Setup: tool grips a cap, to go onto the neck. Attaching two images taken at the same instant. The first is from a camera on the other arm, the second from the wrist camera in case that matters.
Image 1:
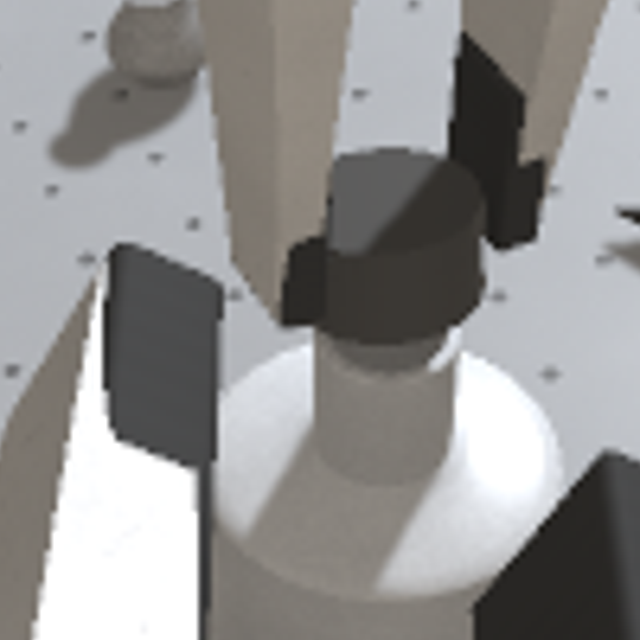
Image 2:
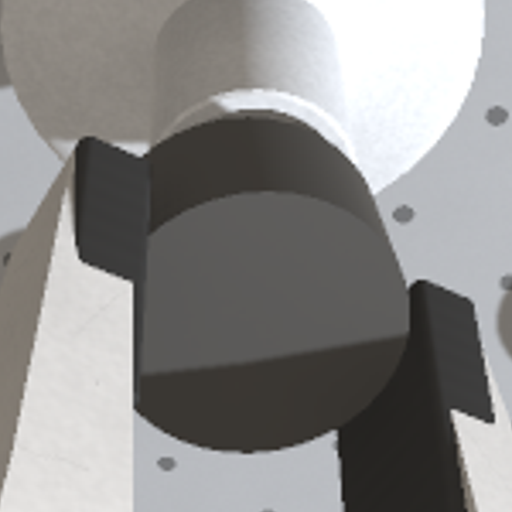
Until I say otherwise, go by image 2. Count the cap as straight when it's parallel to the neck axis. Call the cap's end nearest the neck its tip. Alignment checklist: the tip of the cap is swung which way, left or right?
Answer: left
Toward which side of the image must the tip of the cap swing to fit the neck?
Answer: Right
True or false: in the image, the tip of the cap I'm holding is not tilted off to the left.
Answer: False
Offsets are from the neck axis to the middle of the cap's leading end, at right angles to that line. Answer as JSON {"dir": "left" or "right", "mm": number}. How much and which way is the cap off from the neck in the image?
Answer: {"dir": "left", "mm": 1.5}
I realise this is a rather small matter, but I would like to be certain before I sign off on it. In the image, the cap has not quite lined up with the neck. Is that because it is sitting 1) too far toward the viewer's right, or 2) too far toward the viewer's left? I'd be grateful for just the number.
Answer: 2
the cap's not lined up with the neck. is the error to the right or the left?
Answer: to the left
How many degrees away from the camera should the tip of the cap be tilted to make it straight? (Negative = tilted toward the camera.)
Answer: -8.6°
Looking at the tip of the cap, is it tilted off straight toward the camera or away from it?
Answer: Away
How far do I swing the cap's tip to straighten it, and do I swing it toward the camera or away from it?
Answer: 8.6°, toward the camera
